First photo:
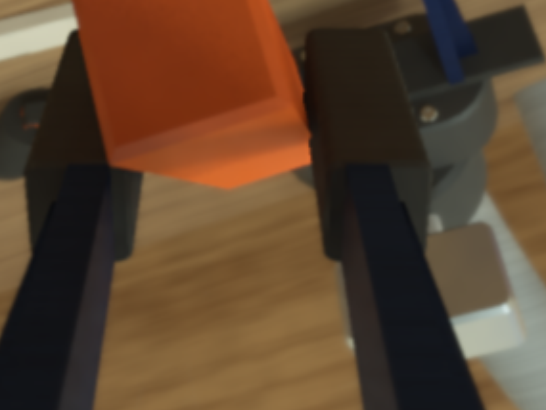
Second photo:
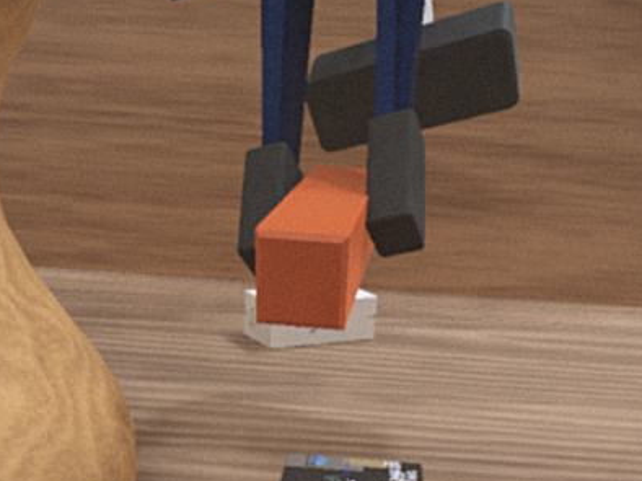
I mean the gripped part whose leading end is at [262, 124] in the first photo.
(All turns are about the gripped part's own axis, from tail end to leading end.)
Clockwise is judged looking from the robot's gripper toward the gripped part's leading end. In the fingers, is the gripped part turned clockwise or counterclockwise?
Counterclockwise
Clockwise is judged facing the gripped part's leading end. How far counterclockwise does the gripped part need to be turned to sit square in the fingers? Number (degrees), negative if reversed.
16
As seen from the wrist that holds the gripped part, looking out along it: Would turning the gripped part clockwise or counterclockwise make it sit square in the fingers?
Clockwise
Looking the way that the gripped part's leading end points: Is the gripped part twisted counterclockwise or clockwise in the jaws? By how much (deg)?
16 deg counterclockwise
